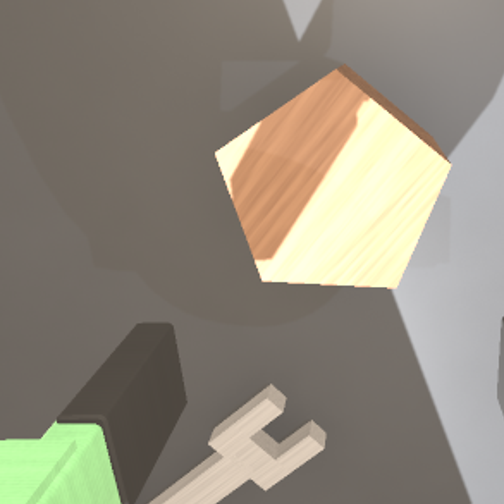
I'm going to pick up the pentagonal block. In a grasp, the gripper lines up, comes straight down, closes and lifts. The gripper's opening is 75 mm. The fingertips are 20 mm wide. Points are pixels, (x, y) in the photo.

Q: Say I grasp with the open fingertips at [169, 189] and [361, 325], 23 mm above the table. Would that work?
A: No.
